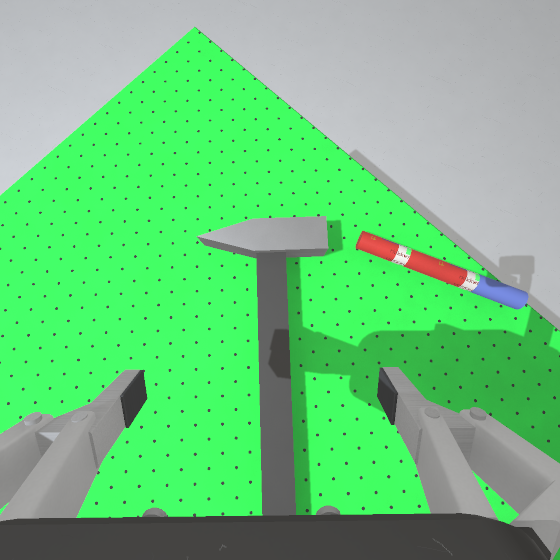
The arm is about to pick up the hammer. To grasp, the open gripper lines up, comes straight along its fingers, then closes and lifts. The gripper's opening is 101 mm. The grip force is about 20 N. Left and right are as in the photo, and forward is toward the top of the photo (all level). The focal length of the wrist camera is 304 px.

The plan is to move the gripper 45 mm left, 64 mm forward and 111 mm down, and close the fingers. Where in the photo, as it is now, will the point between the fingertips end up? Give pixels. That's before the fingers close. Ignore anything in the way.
(216, 279)

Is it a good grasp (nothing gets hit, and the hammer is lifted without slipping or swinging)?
No

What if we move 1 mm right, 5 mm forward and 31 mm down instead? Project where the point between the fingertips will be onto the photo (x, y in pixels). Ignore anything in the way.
(267, 363)

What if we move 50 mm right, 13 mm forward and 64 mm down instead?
(344, 345)
